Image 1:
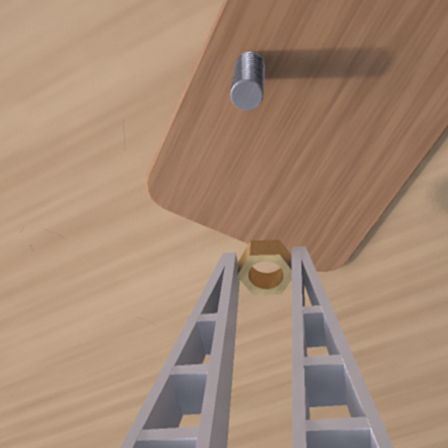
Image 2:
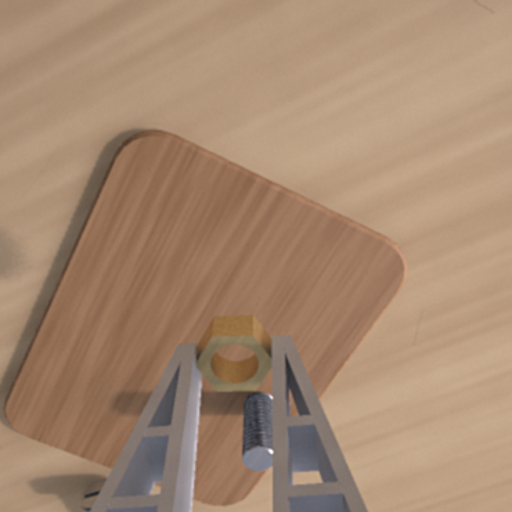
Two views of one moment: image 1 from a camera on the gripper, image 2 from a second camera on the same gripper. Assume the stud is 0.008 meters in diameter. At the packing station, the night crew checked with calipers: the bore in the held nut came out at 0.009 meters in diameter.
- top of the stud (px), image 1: x=246, y=95
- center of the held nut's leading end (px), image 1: x=266, y=259
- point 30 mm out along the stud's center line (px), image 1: x=239, y=156
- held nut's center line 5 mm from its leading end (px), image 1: x=266, y=271
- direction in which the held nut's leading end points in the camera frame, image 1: [0.03, -0.58, 0.81]
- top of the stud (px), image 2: x=258, y=459
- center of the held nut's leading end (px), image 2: x=235, y=342
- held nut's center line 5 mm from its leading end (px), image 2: x=234, y=358
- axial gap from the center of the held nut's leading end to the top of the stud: 1.07 cm
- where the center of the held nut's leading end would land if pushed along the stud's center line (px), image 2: x=237, y=311
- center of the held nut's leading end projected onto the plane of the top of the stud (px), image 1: x=267, y=235

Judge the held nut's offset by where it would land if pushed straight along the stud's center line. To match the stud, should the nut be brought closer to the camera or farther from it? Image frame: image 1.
Closer

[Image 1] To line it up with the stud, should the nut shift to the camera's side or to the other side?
the camera's side

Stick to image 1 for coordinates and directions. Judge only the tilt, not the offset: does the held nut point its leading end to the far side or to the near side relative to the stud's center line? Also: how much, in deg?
far side, 1°

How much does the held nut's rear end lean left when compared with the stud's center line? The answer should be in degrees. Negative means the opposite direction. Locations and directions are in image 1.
0
